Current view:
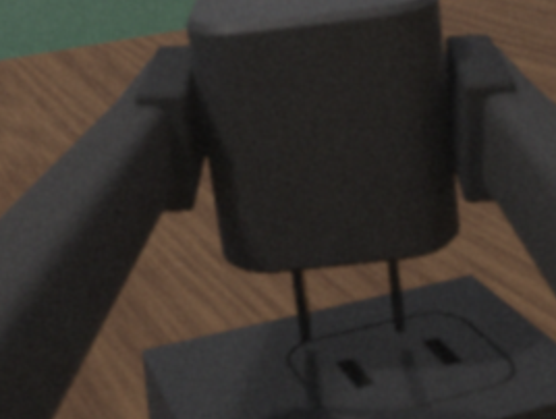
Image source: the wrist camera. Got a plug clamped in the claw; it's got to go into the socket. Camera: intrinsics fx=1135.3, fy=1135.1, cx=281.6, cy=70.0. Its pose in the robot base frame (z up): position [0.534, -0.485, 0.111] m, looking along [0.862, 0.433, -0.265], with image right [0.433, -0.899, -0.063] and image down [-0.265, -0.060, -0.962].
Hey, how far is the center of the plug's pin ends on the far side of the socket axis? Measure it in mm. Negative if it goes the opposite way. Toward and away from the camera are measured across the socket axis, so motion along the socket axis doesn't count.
5.0

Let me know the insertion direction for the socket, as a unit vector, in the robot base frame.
[0.00, 0.00, -1.00]

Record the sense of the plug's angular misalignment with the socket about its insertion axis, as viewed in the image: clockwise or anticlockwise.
clockwise

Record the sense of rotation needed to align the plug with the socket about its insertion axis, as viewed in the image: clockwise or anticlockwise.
anticlockwise

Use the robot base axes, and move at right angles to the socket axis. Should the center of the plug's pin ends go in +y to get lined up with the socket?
no

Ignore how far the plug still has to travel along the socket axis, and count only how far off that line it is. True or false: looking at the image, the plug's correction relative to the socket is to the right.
True

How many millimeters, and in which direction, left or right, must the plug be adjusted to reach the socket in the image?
6.0 mm, right

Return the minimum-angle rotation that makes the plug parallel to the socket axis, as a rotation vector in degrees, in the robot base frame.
[3, 3, 0]

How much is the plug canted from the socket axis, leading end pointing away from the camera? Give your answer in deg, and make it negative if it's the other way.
1.6

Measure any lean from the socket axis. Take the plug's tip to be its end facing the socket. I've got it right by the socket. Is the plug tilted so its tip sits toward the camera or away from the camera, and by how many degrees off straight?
Tip away from the camera, 1.6°

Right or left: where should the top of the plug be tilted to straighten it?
right

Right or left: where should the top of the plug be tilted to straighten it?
right

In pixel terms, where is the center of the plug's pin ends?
(352, 326)

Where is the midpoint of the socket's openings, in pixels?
(398, 362)

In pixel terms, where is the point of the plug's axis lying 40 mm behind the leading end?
(317, 47)

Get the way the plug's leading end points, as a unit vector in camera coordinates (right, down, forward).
[0.13, 0.95, 0.29]

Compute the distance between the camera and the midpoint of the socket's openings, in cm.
15.6 cm

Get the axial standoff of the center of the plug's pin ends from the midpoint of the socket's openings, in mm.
2.7 mm

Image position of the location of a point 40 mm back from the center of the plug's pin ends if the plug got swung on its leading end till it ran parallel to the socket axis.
(337, 43)

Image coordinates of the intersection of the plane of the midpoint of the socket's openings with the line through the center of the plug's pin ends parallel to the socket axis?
(353, 344)

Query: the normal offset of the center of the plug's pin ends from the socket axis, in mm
7.8 mm
